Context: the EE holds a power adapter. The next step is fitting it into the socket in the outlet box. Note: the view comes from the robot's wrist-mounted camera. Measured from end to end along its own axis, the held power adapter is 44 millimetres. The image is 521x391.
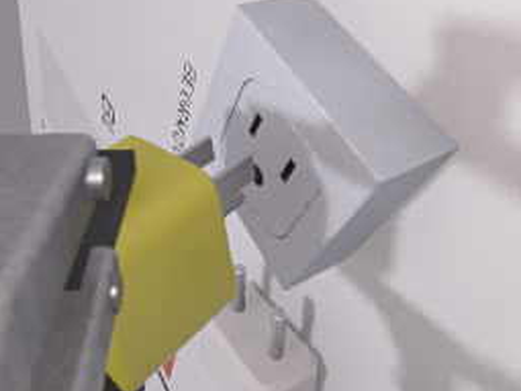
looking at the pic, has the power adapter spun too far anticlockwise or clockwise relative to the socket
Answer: anticlockwise

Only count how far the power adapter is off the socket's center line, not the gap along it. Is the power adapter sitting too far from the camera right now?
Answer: Yes

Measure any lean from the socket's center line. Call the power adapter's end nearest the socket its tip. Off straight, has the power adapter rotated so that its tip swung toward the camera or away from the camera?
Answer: Away from the camera

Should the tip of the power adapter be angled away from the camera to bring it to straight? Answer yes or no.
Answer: no

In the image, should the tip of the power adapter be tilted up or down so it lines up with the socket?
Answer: down

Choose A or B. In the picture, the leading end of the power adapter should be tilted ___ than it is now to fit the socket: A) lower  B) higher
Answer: A
